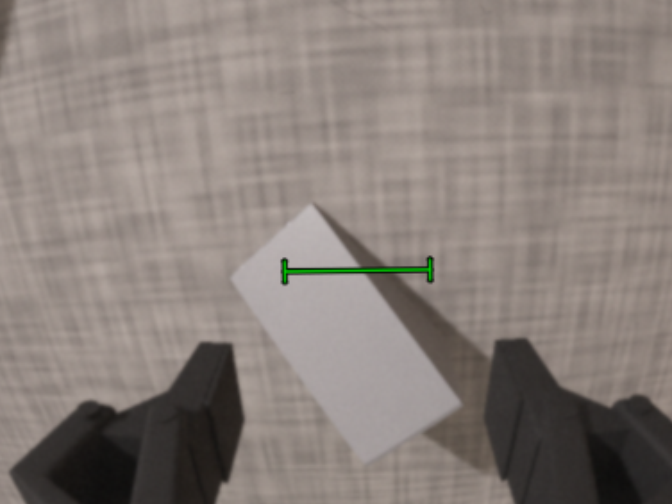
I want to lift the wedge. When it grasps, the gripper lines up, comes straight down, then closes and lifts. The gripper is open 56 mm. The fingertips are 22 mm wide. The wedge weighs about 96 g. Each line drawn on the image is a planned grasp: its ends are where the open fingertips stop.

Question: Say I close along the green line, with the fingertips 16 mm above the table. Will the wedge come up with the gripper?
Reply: No
